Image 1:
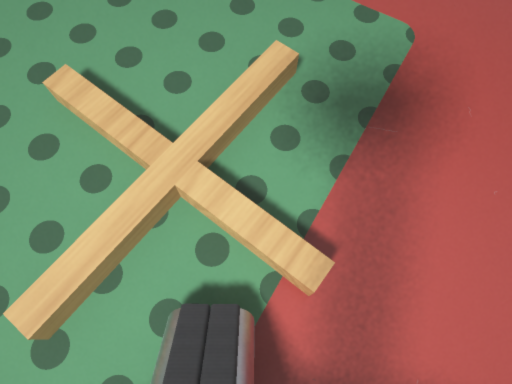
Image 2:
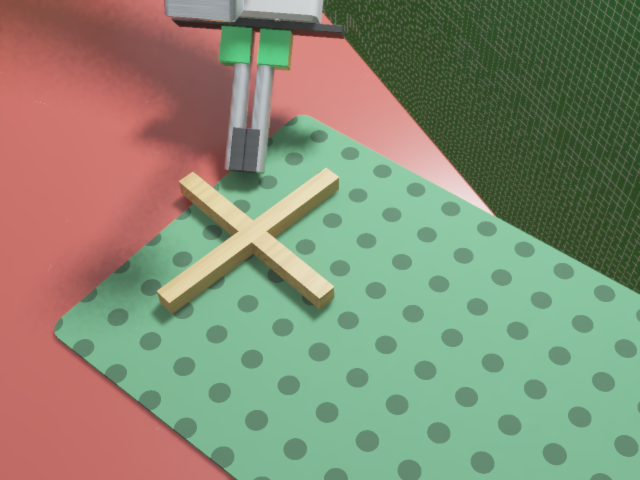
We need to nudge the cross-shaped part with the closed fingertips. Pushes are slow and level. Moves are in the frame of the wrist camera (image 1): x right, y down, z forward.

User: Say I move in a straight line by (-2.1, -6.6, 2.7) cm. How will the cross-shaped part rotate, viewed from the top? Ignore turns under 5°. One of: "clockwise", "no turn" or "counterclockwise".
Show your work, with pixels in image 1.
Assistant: The push goes from (211, 320) to (172, 151).
In image 1, it goes mostly up.
The center of mass is at (177, 170).
The push's line passes through the center of mass.
Pushing up, through the center of mass, slides it with almost no turn.
Answer: no turn
